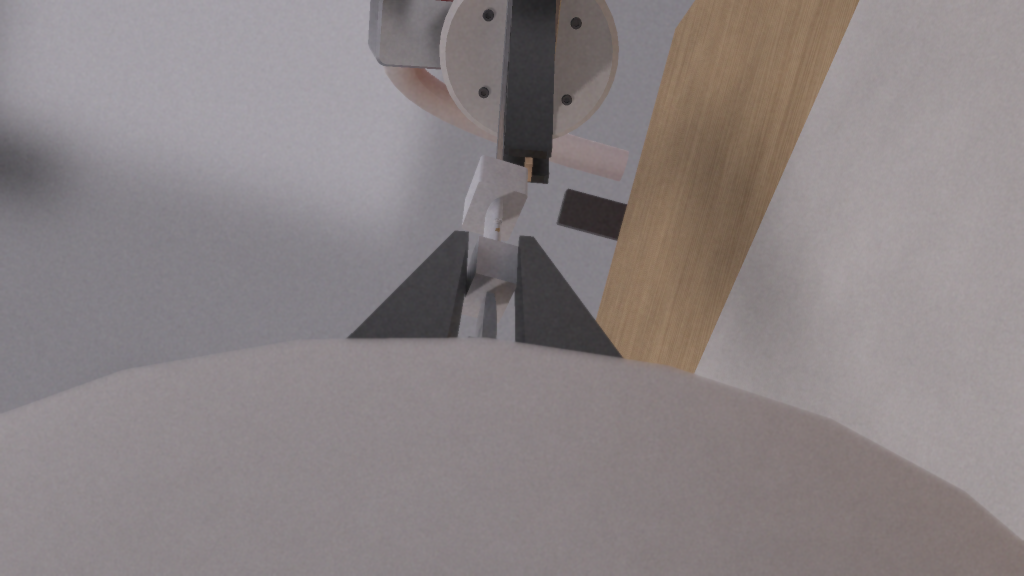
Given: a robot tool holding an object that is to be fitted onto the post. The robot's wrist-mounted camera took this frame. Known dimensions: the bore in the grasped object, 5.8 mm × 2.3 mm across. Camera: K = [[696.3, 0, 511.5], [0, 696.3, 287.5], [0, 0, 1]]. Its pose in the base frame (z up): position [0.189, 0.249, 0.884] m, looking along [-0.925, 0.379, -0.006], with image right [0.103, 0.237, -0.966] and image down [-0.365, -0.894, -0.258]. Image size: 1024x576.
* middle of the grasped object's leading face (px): (495, 184)
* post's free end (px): (528, 172)
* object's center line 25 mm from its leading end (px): (491, 244)
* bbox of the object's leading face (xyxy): [464, 153, 528, 214]
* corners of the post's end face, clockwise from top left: (525, 163), (532, 164), (530, 181), (524, 181)
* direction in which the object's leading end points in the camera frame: [0.03, -0.70, 0.71]
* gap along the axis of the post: 12.1 mm
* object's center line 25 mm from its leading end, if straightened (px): (491, 226)
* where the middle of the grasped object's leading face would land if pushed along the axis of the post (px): (497, 168)
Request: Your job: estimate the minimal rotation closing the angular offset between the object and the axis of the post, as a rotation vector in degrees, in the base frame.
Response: [-1, -3, 12]
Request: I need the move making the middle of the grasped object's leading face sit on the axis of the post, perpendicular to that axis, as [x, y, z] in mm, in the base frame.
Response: [-0.1, 1.1, -8.8]
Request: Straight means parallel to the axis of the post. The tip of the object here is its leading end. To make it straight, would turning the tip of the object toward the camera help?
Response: No
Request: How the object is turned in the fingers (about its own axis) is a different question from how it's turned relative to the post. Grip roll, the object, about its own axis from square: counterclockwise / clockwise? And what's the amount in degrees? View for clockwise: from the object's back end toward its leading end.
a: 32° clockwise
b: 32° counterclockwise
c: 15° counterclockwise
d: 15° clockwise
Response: d
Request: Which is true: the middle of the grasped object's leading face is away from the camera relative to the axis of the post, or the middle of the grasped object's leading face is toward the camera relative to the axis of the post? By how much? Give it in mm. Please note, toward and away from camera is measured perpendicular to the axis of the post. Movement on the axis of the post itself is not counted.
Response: 0.9 mm toward
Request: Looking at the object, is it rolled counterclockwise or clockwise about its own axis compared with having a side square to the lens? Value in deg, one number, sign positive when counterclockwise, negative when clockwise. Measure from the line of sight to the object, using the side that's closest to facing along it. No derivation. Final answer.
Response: -15
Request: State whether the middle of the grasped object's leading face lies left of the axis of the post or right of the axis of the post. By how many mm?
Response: 8.9 mm left
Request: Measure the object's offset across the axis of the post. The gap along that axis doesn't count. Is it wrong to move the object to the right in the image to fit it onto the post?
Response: No
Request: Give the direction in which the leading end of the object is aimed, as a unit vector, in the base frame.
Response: [-0.40, 0.90, 0.15]
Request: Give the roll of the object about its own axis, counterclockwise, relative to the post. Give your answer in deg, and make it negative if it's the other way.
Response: -15
